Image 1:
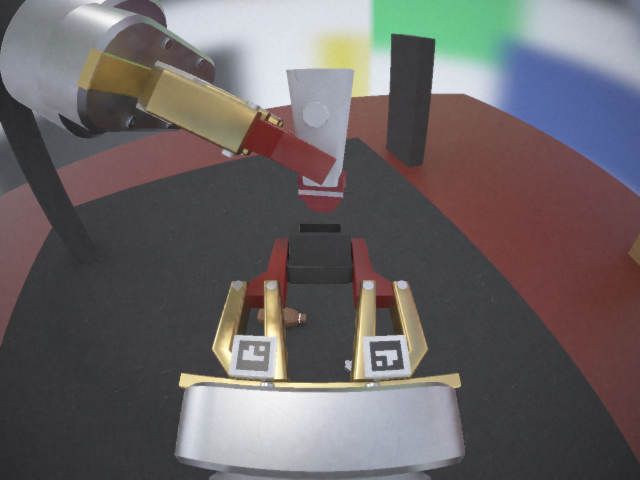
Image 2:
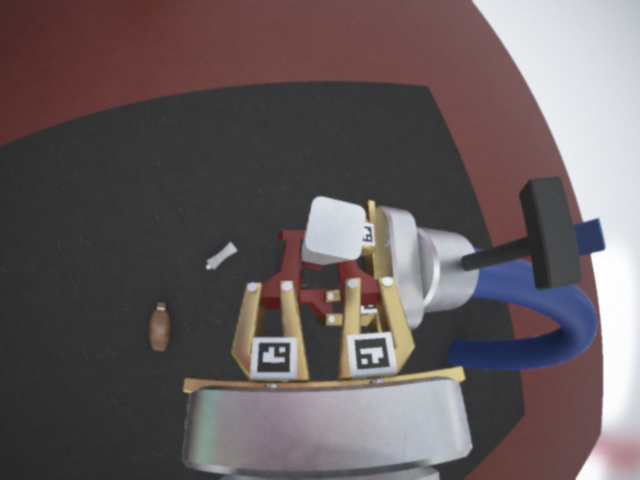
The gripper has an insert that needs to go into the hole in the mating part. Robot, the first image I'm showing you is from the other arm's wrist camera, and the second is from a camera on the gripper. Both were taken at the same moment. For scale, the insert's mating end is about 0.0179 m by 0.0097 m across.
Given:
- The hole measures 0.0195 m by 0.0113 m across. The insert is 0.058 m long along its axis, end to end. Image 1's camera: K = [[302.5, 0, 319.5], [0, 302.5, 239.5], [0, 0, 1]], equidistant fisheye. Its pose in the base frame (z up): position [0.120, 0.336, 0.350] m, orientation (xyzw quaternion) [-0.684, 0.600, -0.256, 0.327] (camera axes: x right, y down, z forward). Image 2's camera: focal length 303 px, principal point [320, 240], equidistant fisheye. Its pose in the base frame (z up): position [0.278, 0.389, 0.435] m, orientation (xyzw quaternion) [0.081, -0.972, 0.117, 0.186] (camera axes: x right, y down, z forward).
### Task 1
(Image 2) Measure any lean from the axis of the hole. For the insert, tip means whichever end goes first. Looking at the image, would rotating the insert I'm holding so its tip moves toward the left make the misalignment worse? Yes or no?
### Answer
Yes

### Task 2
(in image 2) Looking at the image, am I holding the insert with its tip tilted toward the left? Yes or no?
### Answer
Yes

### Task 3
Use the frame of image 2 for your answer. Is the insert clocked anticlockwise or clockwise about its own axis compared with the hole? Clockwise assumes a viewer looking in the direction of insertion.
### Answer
clockwise

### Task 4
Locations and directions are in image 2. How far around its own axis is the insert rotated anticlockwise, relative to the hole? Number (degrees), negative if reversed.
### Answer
-12

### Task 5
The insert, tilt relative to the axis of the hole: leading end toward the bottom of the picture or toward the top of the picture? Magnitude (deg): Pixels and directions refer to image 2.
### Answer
0°

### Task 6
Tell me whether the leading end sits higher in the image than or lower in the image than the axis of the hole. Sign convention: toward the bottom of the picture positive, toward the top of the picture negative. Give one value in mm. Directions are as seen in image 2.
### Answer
-2

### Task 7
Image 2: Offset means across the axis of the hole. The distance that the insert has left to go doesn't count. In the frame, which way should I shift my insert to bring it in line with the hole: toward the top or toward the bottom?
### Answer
bottom

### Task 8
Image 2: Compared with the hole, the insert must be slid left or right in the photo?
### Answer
Left

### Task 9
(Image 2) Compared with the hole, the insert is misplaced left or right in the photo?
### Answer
Right

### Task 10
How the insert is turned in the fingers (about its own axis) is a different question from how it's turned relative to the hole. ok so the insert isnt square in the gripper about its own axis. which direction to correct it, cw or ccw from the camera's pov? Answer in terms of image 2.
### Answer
ccw
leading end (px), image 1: [322, 210]
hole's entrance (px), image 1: [319, 228]
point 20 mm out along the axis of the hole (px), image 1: [319, 186]
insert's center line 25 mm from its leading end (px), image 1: [322, 152]
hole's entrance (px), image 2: [292, 261]
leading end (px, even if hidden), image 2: [310, 255]
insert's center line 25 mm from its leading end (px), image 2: [319, 245]
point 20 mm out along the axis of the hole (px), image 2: [291, 255]
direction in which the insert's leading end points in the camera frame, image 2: [-0.21, 0.24, 0.95]
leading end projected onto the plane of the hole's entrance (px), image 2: [309, 259]
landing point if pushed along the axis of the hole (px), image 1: [322, 235]
